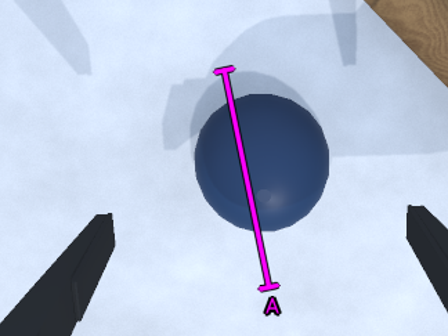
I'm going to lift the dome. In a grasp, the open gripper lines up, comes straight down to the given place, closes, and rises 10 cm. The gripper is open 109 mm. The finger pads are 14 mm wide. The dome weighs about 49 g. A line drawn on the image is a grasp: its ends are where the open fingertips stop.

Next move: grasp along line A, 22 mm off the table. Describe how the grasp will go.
It slips out of the fingers as they lift.
